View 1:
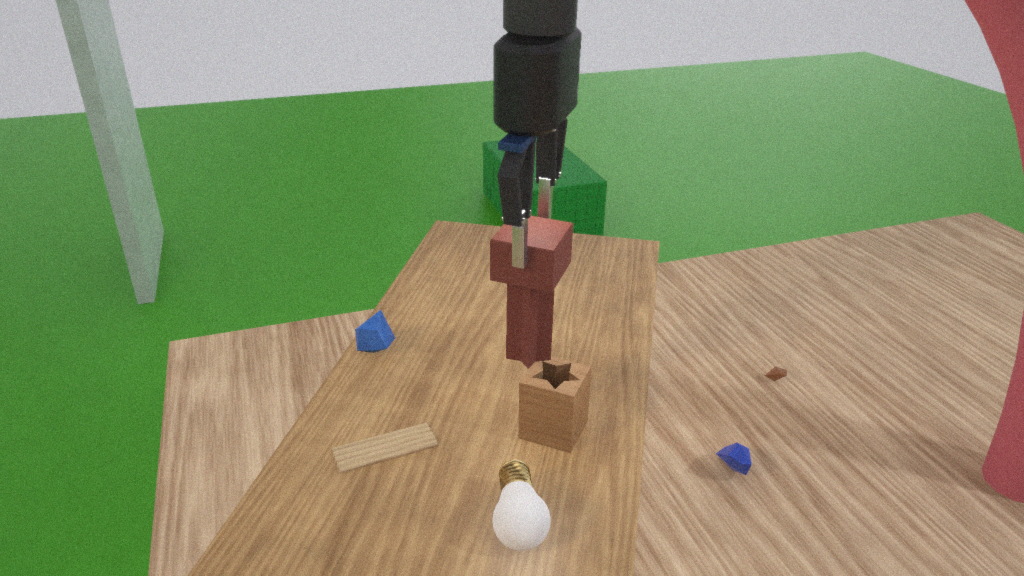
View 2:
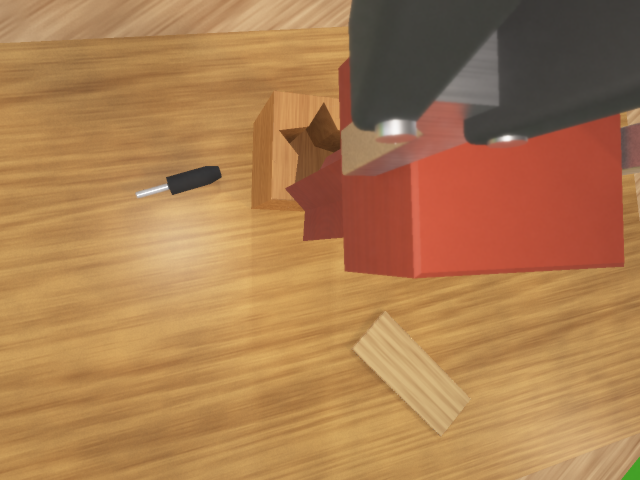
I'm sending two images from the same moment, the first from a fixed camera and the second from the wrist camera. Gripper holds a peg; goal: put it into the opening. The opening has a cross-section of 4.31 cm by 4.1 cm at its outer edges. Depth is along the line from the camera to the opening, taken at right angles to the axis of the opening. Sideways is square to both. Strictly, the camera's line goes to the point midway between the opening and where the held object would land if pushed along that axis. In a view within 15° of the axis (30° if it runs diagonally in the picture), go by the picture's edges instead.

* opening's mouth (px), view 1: (556, 373)
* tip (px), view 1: (528, 355)
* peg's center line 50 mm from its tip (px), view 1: (530, 308)
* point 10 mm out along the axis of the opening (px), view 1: (556, 364)
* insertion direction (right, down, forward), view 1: [-0.01, 0.87, 0.49]
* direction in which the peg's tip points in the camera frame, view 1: [-0.02, 0.85, 0.52]
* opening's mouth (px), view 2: (322, 149)
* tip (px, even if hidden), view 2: (326, 203)
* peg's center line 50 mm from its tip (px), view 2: (373, 189)
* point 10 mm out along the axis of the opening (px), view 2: (329, 145)
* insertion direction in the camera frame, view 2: [-0.29, -0.01, 0.96]
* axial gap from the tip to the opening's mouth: 11 mm
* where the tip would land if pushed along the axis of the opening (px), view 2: (319, 205)
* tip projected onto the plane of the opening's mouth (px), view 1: (528, 366)
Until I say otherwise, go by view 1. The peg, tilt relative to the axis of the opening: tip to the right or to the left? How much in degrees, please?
left, 1°
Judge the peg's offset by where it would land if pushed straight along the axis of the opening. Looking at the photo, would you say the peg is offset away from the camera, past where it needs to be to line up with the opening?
Yes
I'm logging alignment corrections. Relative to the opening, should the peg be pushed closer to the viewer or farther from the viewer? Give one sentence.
It should be pushed closer to the viewer.
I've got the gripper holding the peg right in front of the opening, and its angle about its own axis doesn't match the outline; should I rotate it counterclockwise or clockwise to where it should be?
Rotate it 3° clockwise.
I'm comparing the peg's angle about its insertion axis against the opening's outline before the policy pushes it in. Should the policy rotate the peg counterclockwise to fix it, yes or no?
No.
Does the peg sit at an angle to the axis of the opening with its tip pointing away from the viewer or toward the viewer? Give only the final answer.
away
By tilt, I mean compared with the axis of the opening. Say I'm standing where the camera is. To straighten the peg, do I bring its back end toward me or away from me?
Away
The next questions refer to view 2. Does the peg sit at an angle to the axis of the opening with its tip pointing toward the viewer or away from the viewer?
toward
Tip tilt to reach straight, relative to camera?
2° away from the camera.
